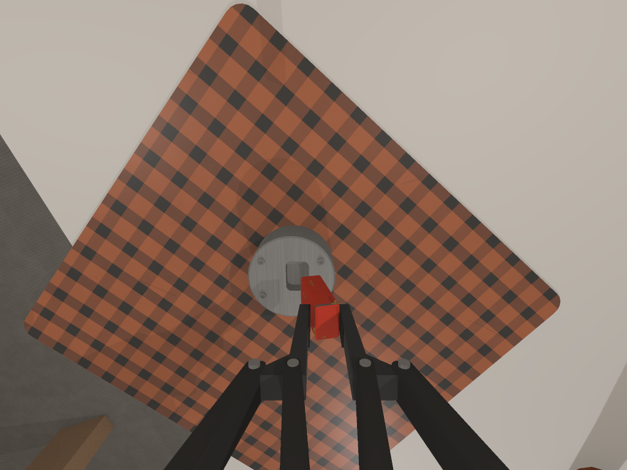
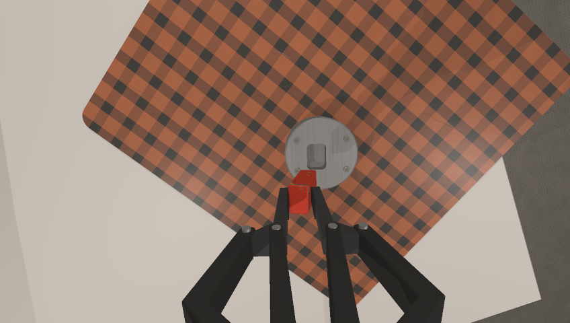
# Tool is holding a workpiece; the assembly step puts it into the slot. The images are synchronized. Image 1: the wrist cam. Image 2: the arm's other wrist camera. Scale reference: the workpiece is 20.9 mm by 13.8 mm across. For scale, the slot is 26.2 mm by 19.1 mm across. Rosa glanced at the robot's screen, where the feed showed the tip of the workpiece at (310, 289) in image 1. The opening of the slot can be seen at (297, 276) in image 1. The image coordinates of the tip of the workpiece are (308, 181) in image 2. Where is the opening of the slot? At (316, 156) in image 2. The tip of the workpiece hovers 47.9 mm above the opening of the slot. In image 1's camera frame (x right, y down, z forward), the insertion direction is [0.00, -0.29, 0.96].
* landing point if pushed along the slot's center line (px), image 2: (305, 168)
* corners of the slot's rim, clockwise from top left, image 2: (306, 144), (326, 143), (326, 169), (307, 170)
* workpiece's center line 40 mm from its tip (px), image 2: (298, 198)
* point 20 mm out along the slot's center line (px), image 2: (318, 161)
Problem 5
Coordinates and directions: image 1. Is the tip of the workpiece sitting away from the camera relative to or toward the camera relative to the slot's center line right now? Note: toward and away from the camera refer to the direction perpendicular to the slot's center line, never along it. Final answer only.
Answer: toward
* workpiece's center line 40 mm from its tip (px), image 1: (326, 320)
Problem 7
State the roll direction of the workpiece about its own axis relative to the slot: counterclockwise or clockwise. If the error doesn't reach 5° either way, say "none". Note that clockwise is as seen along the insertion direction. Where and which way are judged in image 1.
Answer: none
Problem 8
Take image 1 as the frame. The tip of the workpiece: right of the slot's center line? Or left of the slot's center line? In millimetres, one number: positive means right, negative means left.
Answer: +10.8
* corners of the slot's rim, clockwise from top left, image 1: (285, 261), (308, 261), (308, 290), (286, 290)
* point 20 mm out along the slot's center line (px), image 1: (295, 286)
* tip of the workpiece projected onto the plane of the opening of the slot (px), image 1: (311, 263)
